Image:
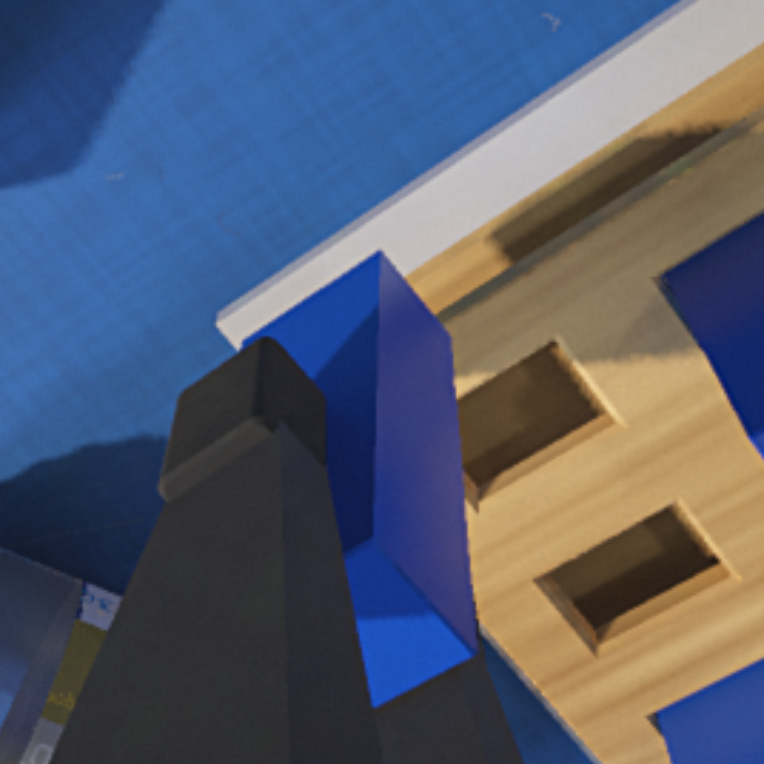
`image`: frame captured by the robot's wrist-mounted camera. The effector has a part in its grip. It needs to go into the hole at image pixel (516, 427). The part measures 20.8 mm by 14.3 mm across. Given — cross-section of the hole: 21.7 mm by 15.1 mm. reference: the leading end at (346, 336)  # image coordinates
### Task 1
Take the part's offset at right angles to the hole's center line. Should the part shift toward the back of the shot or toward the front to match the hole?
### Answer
Toward the back

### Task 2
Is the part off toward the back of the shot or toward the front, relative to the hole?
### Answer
Toward the front

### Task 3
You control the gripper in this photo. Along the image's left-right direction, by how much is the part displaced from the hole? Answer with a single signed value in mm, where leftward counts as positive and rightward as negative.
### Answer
+20.2 mm

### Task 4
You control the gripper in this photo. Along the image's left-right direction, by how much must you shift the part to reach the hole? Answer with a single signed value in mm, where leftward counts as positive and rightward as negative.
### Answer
-20.2 mm

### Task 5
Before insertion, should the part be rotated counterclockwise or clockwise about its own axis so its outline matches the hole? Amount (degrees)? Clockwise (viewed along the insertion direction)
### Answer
1° clockwise

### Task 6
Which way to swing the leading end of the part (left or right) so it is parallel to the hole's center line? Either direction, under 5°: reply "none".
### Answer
none

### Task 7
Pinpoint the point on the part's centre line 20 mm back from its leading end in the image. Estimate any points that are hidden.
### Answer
(339, 427)

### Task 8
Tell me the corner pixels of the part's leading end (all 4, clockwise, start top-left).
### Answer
(242, 338), (380, 247), (451, 334), (313, 420)

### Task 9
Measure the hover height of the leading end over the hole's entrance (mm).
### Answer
7.3

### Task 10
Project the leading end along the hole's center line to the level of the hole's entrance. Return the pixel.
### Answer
(347, 310)

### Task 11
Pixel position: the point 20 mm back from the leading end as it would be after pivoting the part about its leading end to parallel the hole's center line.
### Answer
(342, 423)

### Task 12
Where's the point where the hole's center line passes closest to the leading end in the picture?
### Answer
(522, 458)
